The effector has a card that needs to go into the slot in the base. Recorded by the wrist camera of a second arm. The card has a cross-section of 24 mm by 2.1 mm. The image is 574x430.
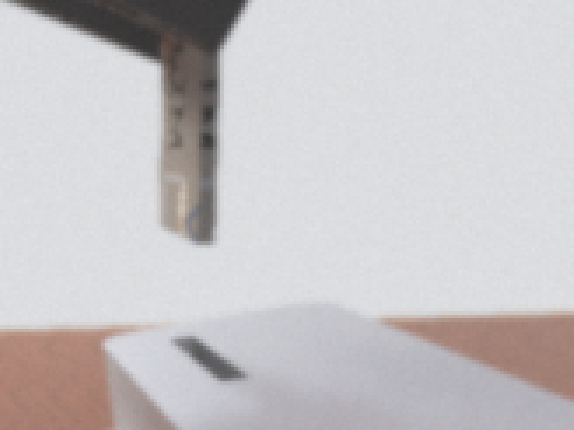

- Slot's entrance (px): (205, 356)
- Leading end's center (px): (184, 234)
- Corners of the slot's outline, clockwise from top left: (168, 339), (193, 335), (250, 377), (221, 382)
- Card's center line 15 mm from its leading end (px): (187, 111)
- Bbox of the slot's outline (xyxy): [168, 335, 250, 382]
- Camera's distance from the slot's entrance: 13.7 cm
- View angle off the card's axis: 84.2°
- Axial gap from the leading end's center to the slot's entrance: 15.8 mm
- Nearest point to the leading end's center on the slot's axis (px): (192, 235)
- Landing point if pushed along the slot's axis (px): (198, 355)
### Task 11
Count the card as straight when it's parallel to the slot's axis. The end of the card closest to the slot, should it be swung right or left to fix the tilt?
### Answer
It should be swung right.
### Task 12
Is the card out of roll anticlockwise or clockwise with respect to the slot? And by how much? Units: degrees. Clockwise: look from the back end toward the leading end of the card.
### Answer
Clockwise, 2.6°
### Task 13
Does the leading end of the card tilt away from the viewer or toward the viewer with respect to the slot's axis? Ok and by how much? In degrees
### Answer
Toward, 1.9°
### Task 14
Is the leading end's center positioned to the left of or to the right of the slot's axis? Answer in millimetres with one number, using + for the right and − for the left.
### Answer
-1.0
